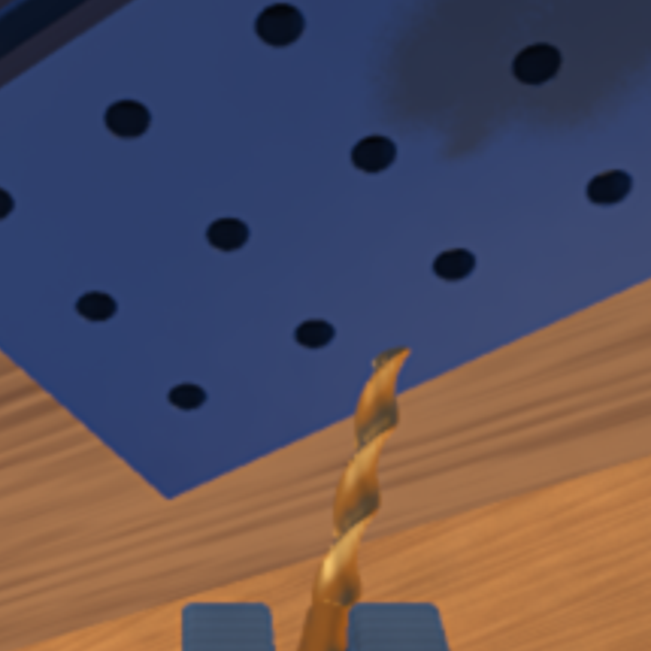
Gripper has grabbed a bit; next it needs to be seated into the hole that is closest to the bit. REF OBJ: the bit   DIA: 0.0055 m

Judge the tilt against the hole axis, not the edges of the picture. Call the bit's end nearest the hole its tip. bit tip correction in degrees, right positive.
-13
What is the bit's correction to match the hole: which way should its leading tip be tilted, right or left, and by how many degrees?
Left, 13 degrees
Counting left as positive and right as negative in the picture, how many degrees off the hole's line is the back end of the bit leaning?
13°
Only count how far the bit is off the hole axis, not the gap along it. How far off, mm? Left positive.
0.7 mm
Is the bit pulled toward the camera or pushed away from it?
pushed
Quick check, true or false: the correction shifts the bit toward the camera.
True
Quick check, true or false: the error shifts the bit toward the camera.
False
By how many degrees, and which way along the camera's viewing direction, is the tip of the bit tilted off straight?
4° away from the camera
